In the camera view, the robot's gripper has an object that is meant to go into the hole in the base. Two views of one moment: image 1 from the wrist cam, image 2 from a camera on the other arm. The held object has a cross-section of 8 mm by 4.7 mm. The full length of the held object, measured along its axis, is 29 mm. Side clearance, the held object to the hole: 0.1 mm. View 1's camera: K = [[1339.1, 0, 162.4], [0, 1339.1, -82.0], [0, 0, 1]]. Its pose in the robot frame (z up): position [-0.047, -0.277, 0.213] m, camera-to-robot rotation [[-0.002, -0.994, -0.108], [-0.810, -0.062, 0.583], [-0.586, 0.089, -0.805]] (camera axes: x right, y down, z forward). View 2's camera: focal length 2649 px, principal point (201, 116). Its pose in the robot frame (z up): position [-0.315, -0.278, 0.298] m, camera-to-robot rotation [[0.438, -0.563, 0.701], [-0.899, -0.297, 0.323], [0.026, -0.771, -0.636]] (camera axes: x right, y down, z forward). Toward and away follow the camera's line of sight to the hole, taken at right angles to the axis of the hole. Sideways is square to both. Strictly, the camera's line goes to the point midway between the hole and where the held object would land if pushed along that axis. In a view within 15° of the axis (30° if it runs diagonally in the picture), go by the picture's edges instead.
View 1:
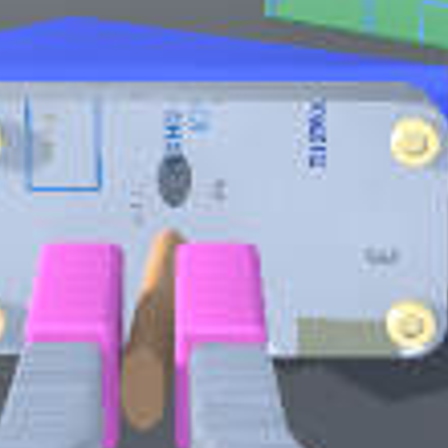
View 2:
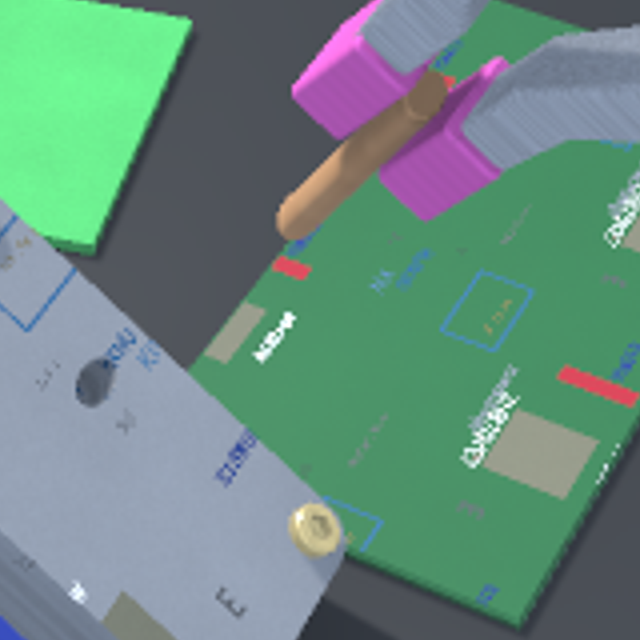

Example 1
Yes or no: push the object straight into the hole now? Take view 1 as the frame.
No. Tilt the object's tail end 4.6° right and 2.8° towards the camera, pivoting on its leading end. Shift the object 4 mm away from the camera. Then push it straight in.
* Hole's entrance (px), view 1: (174, 179)
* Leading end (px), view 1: (171, 261)
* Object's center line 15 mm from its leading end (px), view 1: (157, 321)
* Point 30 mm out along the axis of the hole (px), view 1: (172, 253)
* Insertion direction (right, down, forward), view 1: [0.02, -0.11, 0.99]
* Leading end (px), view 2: (297, 217)
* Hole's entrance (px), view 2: (96, 382)
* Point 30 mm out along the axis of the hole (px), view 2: (225, 282)
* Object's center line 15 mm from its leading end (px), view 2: (361, 155)
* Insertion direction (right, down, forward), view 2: [-0.54, 0.46, 0.71]
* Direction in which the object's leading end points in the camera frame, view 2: [-0.45, 0.49, 0.74]
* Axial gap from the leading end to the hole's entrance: 43 mm
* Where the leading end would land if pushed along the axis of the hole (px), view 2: (109, 363)
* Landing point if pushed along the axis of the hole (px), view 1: (174, 154)
